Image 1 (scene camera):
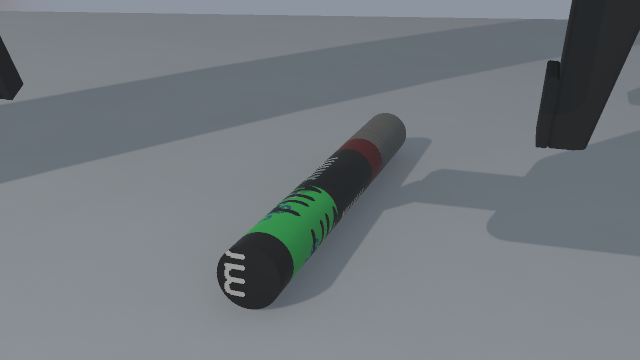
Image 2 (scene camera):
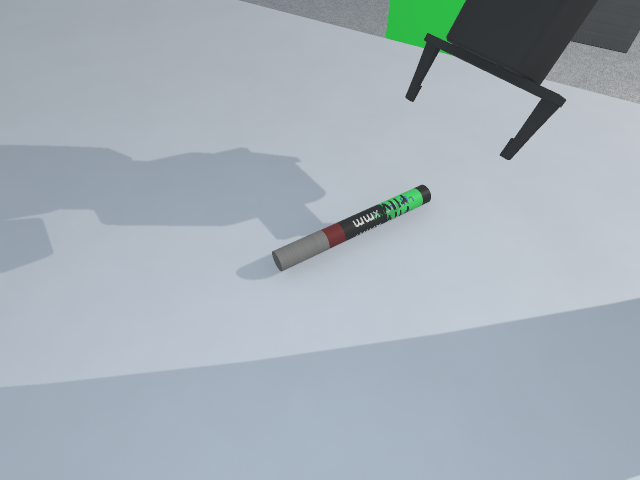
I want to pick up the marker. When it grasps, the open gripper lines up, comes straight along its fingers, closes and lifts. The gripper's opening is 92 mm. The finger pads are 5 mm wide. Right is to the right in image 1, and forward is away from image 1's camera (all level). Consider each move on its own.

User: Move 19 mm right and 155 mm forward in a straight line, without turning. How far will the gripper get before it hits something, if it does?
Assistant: All the way

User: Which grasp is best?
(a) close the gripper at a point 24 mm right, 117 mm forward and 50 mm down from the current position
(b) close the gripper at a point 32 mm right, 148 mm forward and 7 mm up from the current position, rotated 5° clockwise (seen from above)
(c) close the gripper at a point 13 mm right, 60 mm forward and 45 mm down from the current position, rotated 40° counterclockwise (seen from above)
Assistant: (a)

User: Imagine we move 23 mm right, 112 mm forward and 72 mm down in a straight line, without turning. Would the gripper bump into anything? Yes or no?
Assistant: Yes
